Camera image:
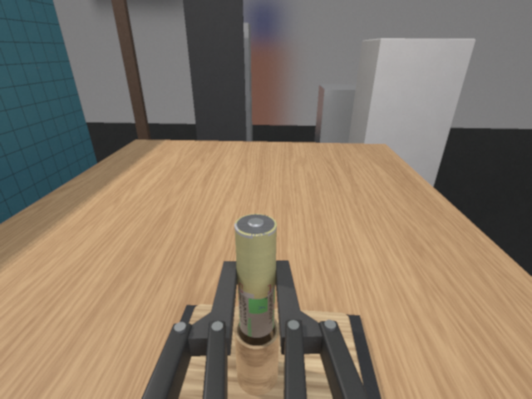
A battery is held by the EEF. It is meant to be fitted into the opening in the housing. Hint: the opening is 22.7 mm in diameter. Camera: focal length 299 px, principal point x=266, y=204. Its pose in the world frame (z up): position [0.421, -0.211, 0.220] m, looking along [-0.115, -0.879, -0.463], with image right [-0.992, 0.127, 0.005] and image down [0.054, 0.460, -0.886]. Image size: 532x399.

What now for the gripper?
It's lined up and straight, so guide it straight in.

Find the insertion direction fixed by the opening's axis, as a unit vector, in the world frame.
[0.00, 0.00, -1.00]

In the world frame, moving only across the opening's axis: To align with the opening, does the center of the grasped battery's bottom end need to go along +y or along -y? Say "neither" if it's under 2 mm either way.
neither

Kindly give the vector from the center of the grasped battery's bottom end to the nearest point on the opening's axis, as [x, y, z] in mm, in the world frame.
[0.2, -0.2, 0.0]

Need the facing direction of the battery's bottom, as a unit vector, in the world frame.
[0.00, 0.00, -1.00]

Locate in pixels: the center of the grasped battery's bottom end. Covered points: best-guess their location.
x=257, y=323

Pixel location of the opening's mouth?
x=256, y=328

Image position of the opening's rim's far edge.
x=256, y=314

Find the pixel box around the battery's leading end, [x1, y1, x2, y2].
[239, 309, 274, 337]

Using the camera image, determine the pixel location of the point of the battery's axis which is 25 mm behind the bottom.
x=256, y=291

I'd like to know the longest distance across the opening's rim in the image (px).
37

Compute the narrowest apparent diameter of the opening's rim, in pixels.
31

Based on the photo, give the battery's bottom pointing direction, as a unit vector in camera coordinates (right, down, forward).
[-0.01, 0.89, 0.46]

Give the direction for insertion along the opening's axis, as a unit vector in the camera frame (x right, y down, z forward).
[-0.01, 0.89, 0.46]

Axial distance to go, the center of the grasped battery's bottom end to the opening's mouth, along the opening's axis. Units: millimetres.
5.0 mm

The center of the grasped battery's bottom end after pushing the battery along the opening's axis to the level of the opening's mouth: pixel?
x=257, y=328

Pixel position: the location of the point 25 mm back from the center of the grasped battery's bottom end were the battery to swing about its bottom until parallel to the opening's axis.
x=256, y=291
